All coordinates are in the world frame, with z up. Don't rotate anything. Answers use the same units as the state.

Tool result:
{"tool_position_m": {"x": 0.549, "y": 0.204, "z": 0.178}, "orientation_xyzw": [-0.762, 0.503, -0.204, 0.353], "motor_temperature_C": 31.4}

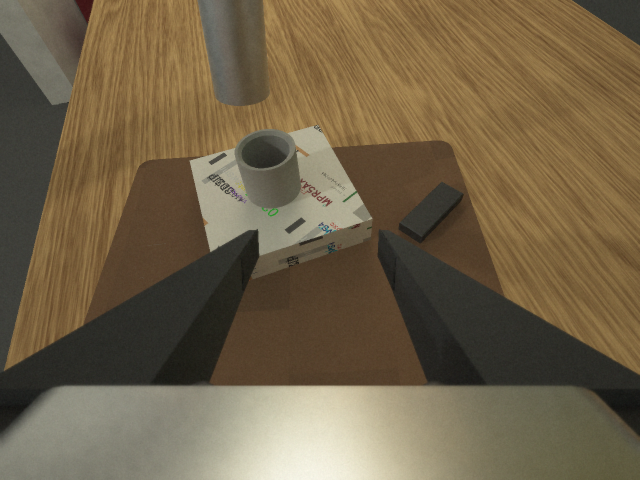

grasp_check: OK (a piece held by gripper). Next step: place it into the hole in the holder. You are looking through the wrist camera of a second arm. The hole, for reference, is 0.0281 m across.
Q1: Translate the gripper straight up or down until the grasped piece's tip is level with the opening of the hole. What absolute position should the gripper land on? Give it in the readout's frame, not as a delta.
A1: {"x": 0.549, "y": 0.204, "z": 0.142}

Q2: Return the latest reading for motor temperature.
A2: 31.4 C
